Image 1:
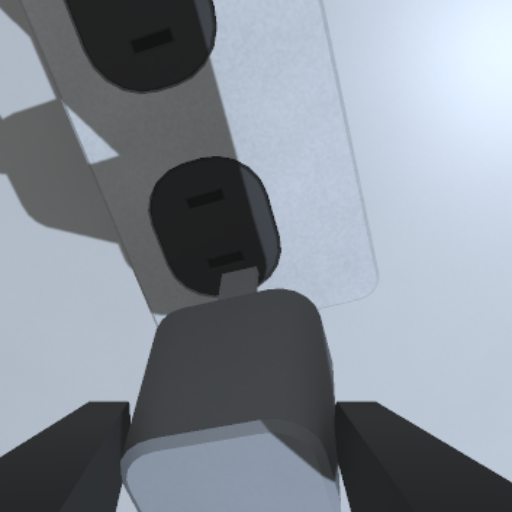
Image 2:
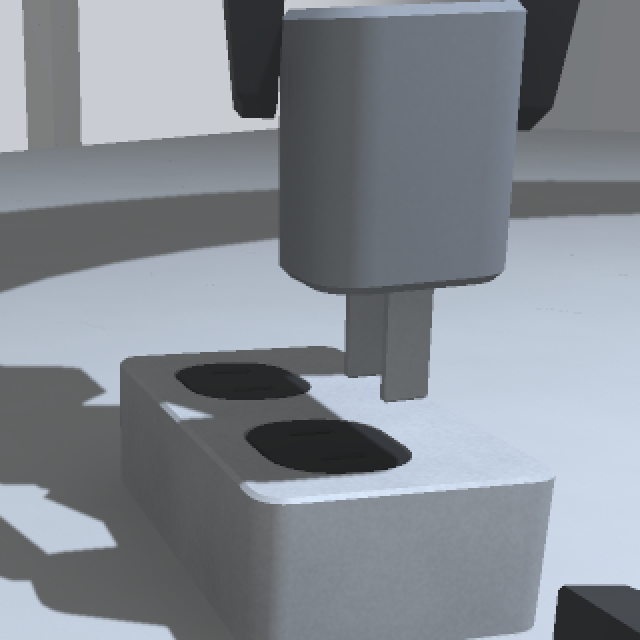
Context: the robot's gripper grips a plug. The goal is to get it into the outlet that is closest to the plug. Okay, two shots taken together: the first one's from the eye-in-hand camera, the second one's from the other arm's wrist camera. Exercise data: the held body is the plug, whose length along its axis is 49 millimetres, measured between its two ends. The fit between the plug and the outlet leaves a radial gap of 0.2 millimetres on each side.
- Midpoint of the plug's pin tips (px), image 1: (250, 302)
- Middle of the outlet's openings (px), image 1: (215, 231)
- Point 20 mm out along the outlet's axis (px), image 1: (209, 282)
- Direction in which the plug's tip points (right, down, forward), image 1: [0.08, -0.63, 0.78]
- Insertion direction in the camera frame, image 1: [0.04, -0.60, 0.80]
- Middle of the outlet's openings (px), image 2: (325, 443)
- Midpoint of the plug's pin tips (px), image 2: (384, 387)
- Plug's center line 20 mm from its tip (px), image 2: (390, 242)
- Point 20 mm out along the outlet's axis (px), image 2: (333, 311)
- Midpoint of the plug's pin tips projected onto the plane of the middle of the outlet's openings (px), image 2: (378, 462)
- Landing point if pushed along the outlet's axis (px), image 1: (250, 273)
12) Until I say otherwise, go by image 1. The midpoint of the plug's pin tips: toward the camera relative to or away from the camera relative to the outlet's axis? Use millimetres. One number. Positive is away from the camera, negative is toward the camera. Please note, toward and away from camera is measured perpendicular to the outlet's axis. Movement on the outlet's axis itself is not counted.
8.4
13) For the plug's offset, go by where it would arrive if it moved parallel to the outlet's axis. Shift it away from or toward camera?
Toward
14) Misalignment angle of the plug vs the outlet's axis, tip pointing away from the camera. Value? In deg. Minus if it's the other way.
-2
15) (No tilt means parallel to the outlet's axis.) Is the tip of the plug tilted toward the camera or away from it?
toward
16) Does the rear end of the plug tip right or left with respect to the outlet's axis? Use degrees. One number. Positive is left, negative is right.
2
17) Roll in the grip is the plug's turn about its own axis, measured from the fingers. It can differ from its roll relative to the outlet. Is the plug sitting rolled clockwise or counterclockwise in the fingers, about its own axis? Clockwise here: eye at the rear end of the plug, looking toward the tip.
Counterclockwise
